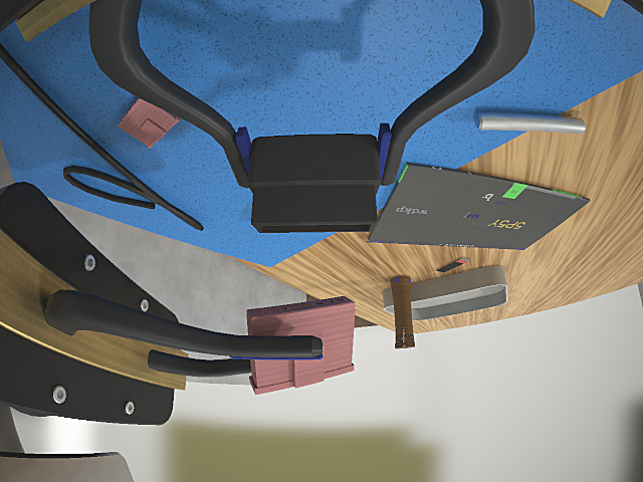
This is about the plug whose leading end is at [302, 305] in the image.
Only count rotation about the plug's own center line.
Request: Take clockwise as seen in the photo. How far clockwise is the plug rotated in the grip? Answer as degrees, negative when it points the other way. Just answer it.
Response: -29.7
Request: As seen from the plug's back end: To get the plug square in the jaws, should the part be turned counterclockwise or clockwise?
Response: Counterclockwise
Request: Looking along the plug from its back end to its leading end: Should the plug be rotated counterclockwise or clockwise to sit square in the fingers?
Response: Counterclockwise
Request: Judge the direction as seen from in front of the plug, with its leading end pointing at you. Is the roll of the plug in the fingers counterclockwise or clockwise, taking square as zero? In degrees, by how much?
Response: Counterclockwise, 29.7°
